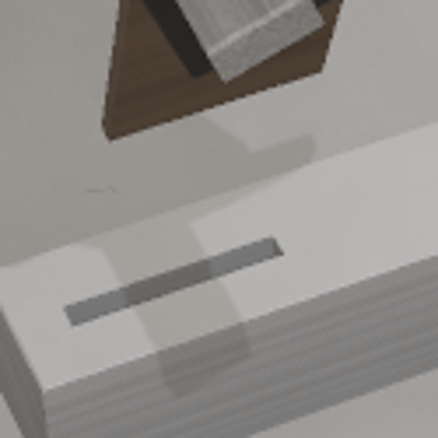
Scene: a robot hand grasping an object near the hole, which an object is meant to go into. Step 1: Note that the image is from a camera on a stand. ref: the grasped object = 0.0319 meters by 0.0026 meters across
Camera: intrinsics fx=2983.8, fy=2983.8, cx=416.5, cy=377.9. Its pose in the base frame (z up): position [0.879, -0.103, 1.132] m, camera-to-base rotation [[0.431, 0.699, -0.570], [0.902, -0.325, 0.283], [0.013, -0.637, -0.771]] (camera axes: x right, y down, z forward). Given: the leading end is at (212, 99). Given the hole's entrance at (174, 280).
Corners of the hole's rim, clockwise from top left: (62, 307), (273, 235), (284, 254), (72, 326)
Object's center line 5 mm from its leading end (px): (216, 83)
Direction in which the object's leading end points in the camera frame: [-0.16, 0.35, 0.92]
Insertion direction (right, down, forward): [-0.01, 0.64, 0.77]
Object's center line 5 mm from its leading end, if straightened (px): (211, 73)
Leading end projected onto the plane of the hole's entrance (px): (222, 269)

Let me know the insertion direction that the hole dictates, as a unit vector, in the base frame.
[0.00, 0.00, -1.00]

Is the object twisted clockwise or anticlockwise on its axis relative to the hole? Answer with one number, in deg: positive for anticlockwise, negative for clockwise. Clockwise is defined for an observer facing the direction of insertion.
0.0

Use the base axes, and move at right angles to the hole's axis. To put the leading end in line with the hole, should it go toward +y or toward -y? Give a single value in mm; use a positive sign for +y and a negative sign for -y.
-7.2

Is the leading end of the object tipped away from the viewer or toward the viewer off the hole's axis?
Away

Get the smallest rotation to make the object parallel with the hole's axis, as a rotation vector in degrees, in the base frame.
[0, -21, 0]

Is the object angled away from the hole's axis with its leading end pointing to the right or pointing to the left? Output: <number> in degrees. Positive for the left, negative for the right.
6.6

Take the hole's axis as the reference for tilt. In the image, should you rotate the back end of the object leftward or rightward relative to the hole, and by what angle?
Leftward, 6.6°

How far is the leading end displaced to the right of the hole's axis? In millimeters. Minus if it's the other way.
7.1

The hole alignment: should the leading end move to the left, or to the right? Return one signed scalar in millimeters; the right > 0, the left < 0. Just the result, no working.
-7.1

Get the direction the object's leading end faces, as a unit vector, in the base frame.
[-0.35, 0.01, -0.94]

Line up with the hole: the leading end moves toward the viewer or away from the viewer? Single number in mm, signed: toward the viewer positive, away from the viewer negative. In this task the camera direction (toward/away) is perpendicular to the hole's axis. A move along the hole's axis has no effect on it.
1.5
